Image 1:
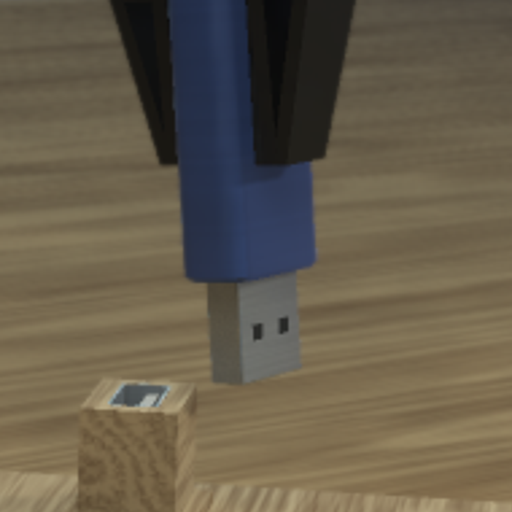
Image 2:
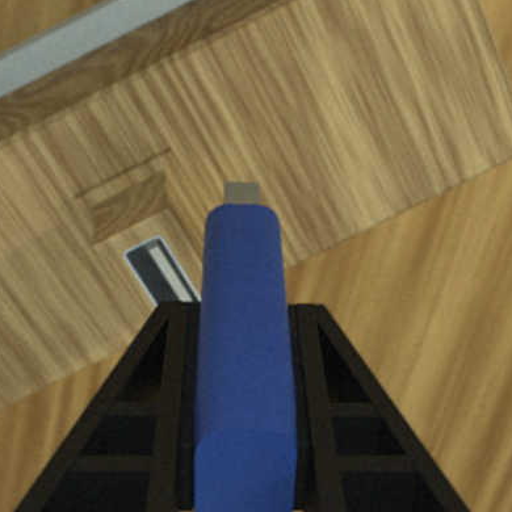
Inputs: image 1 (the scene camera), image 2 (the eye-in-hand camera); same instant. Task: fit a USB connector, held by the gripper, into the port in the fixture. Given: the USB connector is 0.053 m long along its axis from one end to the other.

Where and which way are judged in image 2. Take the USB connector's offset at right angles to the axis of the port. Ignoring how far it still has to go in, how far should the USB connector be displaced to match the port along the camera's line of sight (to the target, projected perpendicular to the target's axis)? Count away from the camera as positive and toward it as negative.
+8 mm
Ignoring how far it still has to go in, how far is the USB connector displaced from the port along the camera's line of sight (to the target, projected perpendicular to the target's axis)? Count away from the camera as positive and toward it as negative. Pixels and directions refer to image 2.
-8 mm
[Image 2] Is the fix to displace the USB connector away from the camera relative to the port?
Yes
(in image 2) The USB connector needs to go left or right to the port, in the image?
Left
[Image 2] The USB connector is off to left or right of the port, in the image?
Right
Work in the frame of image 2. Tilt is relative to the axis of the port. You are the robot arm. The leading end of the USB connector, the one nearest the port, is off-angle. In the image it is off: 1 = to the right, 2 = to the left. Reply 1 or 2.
1
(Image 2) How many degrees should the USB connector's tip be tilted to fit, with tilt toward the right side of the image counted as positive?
-6°
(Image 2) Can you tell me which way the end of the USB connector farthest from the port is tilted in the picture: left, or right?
Left
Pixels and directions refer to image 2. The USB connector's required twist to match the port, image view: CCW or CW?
CCW
